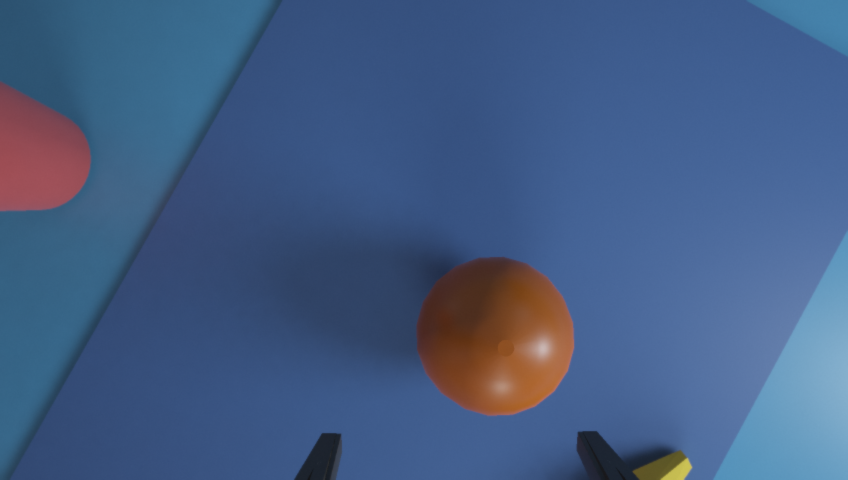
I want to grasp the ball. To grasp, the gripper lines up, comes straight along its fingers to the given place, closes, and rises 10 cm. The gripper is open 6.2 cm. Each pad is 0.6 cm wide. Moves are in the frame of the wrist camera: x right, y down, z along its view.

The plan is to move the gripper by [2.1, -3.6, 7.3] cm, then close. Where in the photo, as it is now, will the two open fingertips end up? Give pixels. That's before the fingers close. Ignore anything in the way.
[422, 283] and [577, 282]

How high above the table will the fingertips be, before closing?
4.3 cm

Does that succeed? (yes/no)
no
